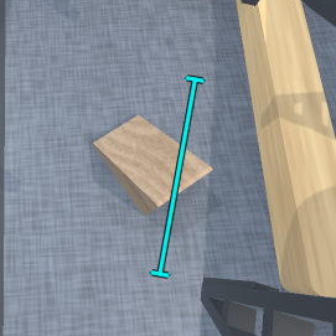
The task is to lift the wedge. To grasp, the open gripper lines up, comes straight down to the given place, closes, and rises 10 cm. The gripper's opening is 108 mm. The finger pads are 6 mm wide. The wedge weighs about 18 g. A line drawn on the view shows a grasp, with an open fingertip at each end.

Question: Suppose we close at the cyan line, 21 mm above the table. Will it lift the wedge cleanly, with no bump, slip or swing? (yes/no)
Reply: no
